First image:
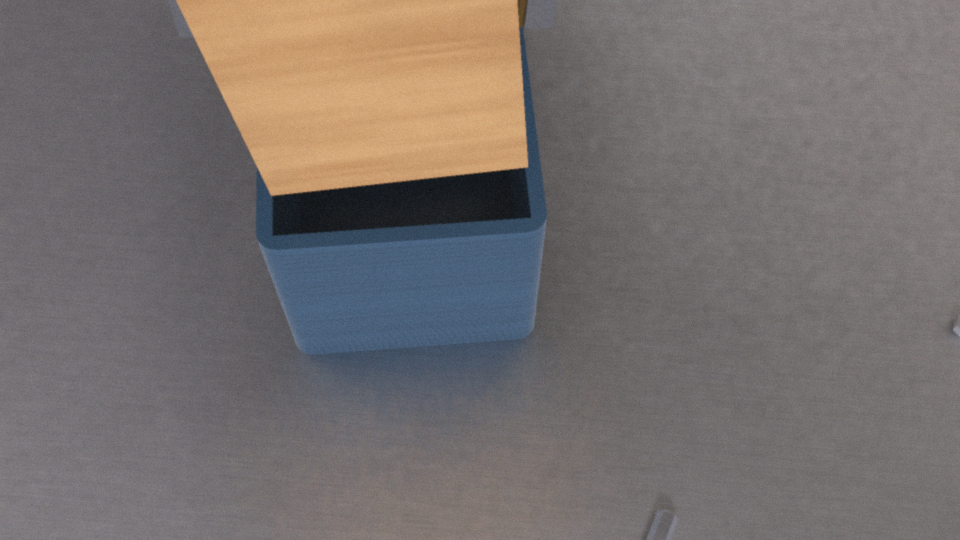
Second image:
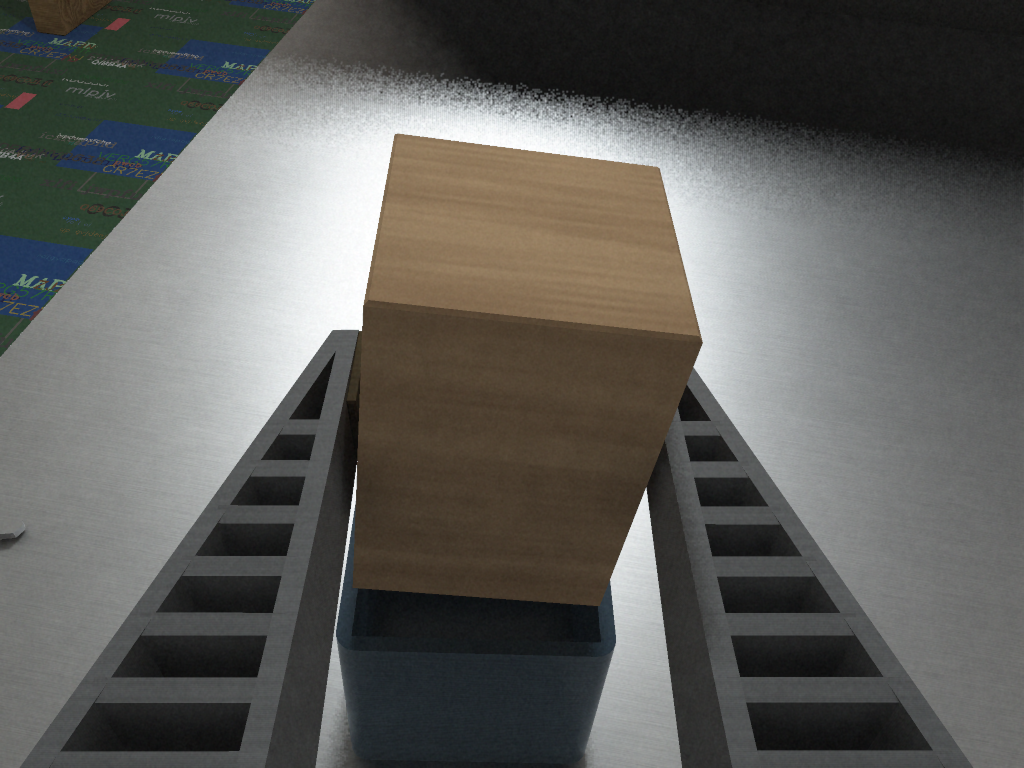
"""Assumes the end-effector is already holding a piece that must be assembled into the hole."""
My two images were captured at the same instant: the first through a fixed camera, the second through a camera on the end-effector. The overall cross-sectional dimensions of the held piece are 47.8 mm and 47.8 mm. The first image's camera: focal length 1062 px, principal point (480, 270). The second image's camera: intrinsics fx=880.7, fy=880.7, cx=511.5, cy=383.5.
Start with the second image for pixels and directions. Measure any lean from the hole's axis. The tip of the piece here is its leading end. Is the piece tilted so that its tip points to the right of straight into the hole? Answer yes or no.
no
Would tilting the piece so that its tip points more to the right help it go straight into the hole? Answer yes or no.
yes
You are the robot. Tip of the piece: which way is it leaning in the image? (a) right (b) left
b
